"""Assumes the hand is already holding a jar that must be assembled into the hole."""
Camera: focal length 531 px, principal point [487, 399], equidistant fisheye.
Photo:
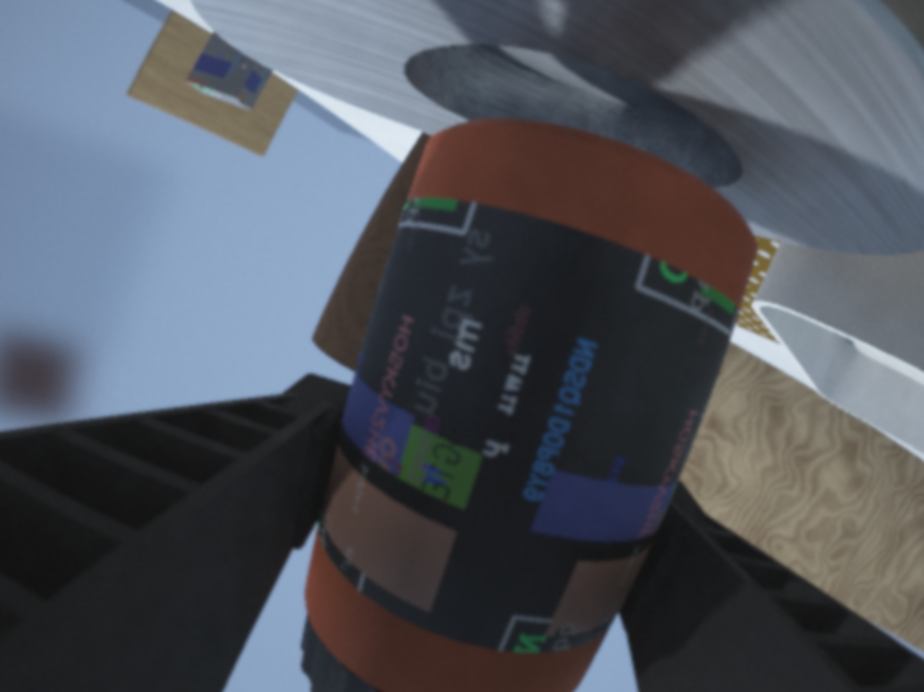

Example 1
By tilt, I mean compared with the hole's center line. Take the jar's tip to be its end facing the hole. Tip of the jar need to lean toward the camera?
Yes
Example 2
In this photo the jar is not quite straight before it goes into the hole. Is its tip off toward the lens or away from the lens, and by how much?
Away from the lens, 6°
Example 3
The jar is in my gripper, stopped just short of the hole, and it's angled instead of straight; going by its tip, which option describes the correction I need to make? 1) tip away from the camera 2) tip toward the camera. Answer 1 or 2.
2
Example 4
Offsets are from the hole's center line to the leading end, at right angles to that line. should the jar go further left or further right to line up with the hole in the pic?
further left
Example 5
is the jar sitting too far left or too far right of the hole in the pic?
too far right
